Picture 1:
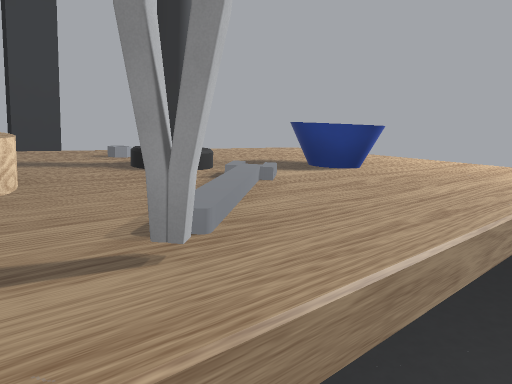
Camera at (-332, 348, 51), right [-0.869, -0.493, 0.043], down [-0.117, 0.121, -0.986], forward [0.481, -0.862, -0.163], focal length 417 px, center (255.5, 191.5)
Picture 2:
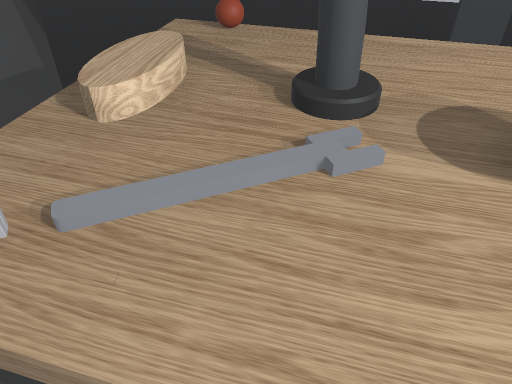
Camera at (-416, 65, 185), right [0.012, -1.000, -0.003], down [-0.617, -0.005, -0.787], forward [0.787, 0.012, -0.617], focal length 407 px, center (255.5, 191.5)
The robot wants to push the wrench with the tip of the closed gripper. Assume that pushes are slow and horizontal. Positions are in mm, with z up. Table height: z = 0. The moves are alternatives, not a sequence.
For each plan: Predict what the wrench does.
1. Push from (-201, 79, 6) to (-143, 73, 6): It slides along with almost no turn.
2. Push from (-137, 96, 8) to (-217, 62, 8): It slides, and turns counterclockwise by about 25° (seen from above).
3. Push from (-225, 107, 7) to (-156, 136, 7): It slides, and turns clockwise by about 20° (seen from above).
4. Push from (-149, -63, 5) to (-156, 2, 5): It slides along with almost no turn.
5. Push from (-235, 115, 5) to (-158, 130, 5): It slides, and turns clockwise by about 20° (seen from above).
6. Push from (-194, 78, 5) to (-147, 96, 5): It slides, and turns clockwise by about 20° (seen from above).
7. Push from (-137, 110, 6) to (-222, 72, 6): It slides, and turns counterclockwise by about 35° (seen from above).
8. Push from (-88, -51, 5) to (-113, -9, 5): It slides along with almost no turn.
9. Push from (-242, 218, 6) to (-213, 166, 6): It slides along with almost no turn.
